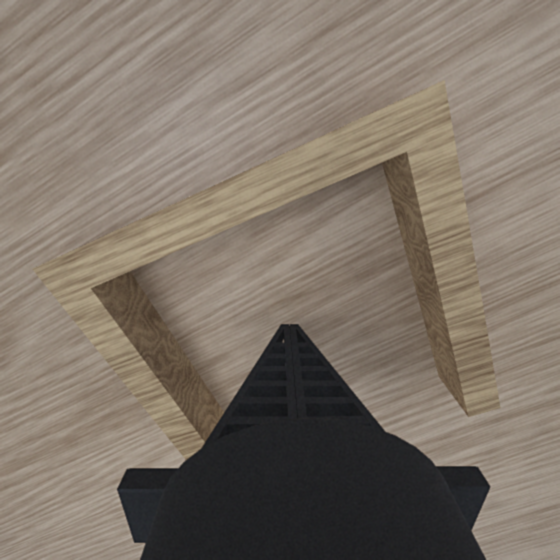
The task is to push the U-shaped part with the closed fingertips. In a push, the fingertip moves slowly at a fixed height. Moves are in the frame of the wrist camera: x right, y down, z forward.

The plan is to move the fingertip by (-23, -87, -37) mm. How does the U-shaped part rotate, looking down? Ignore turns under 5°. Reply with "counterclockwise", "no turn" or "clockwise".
no turn

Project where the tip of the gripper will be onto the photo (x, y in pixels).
(236, 131)

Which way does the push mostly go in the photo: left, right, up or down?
up

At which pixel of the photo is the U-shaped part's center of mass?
(276, 294)

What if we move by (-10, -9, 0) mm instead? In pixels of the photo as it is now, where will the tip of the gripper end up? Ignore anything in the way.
(271, 312)
